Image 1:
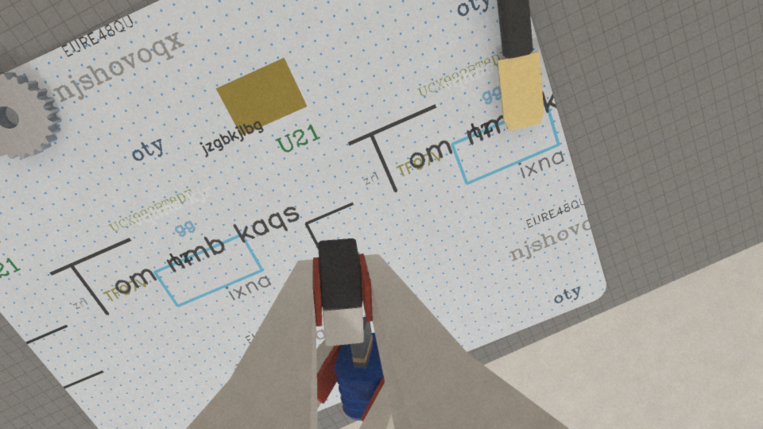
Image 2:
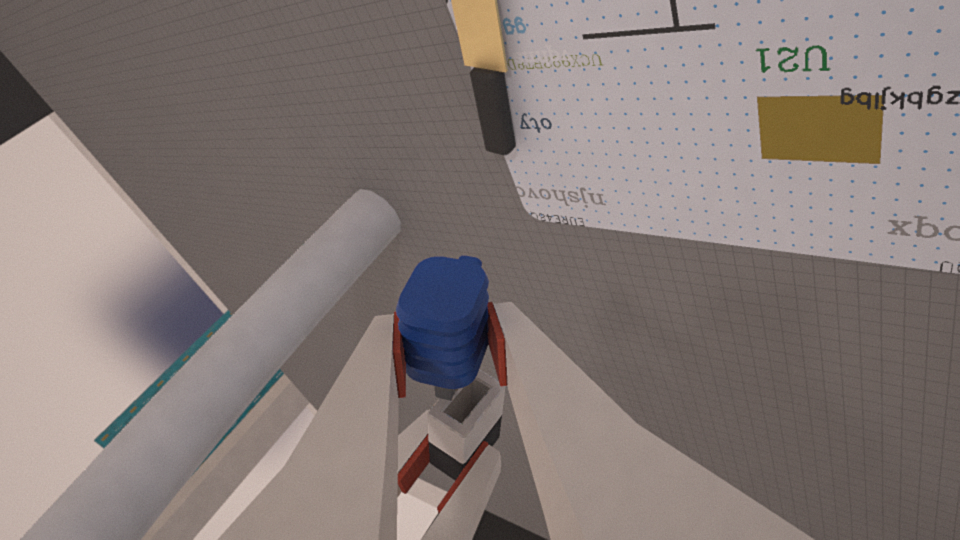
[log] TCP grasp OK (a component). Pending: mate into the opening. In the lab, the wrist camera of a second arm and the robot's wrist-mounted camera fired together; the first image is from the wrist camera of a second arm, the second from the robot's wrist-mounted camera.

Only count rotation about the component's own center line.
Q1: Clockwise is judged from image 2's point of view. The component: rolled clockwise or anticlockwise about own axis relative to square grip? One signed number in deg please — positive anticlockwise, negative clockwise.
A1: -23
